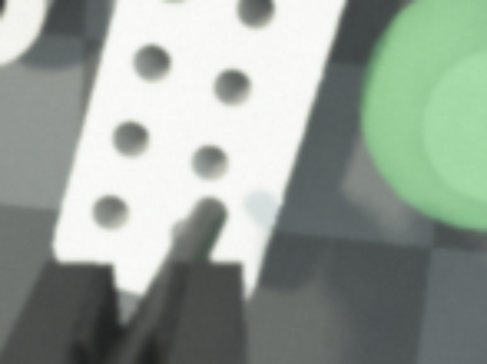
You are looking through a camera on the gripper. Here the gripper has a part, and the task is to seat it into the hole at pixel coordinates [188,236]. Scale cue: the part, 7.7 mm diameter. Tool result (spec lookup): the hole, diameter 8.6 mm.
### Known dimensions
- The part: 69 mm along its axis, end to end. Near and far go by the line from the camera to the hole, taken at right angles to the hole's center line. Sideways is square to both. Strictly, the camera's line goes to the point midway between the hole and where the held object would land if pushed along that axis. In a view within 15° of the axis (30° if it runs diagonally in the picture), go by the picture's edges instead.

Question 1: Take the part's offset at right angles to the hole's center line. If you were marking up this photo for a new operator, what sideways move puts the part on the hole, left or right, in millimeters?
Left, 2.5 mm
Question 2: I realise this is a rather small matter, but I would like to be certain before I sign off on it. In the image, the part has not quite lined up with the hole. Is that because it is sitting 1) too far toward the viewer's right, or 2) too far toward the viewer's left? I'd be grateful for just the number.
1
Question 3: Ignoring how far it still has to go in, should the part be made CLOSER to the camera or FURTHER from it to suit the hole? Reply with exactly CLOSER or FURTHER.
FURTHER
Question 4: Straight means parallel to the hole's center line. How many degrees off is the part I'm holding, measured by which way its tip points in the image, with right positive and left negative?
3°
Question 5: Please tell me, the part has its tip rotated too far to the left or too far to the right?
Too far to the right.
